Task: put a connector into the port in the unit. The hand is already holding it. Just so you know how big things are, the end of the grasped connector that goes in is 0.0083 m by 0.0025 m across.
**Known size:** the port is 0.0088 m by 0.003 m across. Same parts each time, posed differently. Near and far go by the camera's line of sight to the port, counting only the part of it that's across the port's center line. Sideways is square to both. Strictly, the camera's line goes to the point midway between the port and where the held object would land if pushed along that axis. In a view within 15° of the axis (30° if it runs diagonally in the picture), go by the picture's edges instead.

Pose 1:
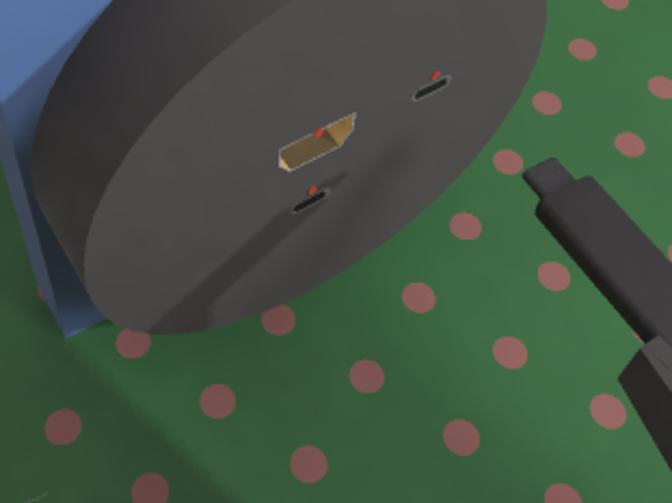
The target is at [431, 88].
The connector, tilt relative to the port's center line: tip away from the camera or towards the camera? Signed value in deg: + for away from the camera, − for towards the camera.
1

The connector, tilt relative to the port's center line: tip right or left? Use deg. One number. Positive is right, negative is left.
1

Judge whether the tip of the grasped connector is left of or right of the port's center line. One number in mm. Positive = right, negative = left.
5.0
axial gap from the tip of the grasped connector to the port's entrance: 26.7 mm

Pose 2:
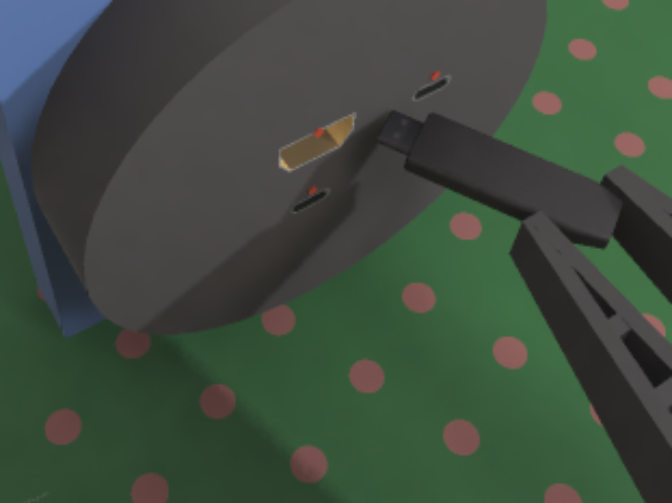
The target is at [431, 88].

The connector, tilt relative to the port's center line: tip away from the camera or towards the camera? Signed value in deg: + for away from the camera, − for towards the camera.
-18

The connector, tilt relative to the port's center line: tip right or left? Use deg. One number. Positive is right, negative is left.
-26

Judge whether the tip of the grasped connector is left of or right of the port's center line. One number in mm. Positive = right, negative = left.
-12.1

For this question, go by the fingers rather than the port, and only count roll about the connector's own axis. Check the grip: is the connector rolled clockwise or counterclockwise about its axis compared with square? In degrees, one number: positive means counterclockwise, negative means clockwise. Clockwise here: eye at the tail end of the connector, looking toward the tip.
1
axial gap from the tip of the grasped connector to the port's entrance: 2.2 mm

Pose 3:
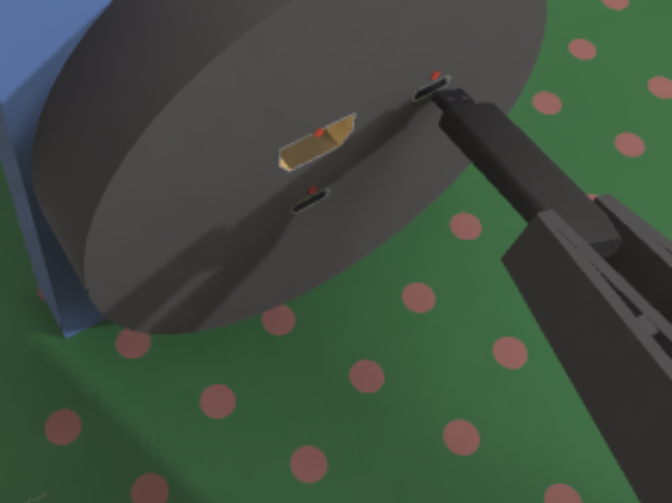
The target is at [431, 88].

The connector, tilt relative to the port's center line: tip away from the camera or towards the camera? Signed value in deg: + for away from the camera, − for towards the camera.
13

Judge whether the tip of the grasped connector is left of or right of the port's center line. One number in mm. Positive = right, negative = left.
1.5

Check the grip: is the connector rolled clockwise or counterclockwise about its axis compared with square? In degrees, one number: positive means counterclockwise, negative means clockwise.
5
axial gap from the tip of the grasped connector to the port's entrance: 2.6 mm

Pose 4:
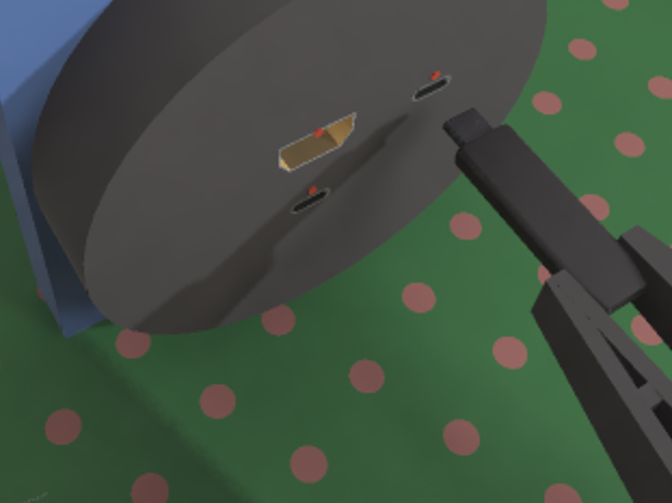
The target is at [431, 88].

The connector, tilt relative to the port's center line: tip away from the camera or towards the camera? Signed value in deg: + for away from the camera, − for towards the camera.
0

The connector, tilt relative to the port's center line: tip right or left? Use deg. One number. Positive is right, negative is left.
0

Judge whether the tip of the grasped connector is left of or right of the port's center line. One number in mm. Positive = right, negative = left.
0.0

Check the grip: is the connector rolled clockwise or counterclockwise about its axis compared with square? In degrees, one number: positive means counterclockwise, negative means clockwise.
0
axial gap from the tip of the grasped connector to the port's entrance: 8.7 mm

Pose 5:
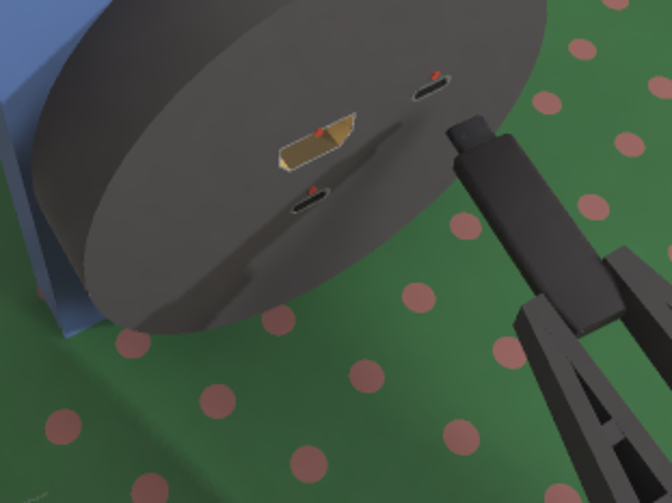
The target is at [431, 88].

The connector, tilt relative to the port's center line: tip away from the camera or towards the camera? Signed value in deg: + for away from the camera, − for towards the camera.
5

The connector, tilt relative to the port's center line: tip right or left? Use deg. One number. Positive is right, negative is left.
7

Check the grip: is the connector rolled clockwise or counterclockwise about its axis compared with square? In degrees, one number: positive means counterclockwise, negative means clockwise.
0
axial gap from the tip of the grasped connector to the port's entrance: 10.0 mm

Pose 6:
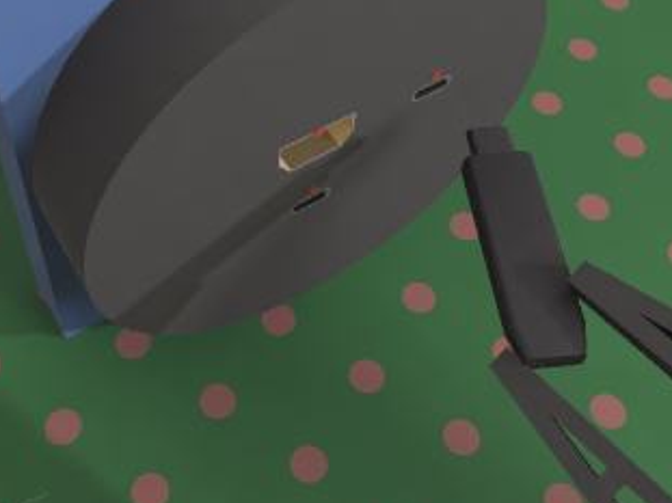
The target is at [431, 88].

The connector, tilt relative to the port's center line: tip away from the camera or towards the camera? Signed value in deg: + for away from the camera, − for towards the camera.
14

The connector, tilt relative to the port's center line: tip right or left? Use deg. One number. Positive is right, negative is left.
22

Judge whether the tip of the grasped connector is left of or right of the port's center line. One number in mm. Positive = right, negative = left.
2.4

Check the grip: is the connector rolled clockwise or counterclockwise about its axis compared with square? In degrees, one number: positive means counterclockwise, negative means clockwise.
-31
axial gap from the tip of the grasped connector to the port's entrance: 16.5 mm

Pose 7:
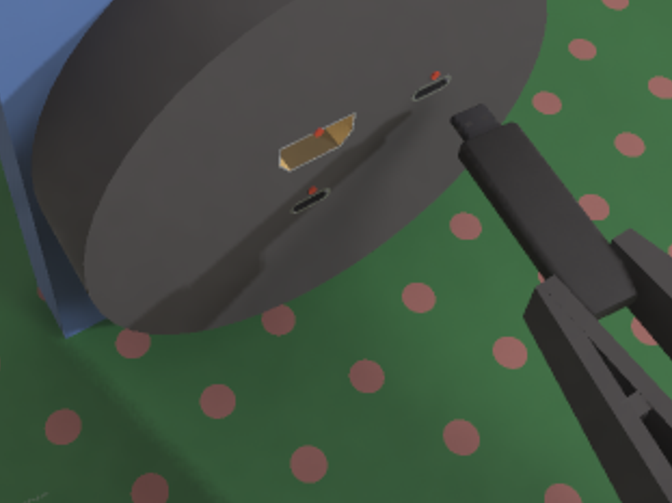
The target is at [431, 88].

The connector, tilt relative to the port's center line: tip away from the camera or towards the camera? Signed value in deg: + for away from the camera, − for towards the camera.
3

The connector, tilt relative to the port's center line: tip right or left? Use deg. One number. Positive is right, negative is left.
5

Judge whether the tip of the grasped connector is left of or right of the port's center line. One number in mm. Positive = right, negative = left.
2.0

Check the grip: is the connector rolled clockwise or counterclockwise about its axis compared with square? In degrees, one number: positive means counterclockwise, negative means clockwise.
0
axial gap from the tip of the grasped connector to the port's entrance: 9.2 mm

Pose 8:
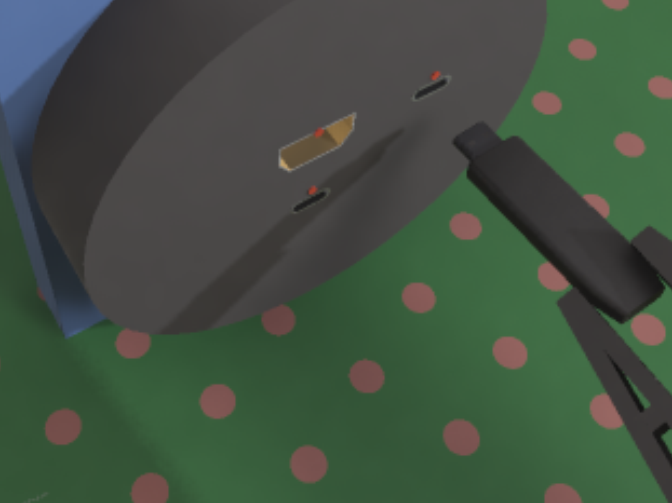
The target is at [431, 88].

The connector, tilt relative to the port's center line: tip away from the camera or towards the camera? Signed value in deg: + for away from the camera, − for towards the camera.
1

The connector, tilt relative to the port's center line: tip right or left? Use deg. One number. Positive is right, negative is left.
-3

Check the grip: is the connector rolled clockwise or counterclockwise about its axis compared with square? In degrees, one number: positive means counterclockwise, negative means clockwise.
-29
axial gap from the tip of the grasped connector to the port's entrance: 10.7 mm
